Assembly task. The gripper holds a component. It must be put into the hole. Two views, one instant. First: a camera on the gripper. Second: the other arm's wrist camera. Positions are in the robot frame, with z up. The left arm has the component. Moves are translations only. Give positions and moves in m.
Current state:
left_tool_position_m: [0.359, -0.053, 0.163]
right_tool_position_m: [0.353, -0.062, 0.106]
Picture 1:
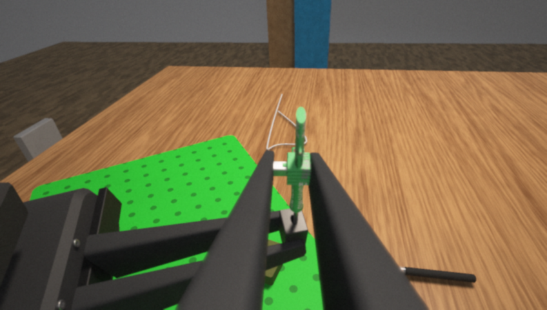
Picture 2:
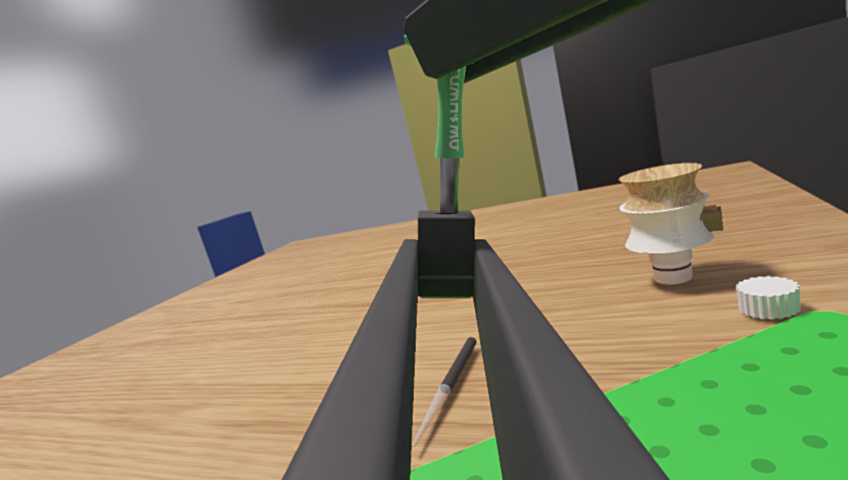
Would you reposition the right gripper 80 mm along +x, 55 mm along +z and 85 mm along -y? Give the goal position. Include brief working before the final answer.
Now at [0.353, -0.062, 0.106]
Move by [0.080, -0.085, 0.055]
x: 0.353 + 0.080 = 0.433
y: -0.062 - 0.085 = -0.147
z: 0.106 + 0.055 = 0.161
Final answer: [0.433, -0.147, 0.161]
